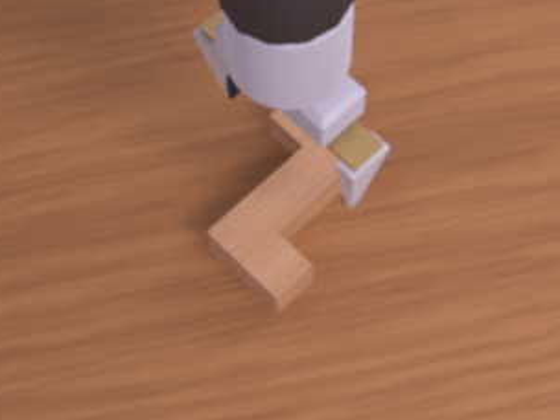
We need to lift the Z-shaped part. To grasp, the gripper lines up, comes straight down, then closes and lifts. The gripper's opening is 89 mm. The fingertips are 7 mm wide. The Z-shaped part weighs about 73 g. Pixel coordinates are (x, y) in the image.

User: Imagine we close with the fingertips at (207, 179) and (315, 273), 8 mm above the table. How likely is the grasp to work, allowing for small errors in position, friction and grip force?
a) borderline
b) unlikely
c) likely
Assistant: a
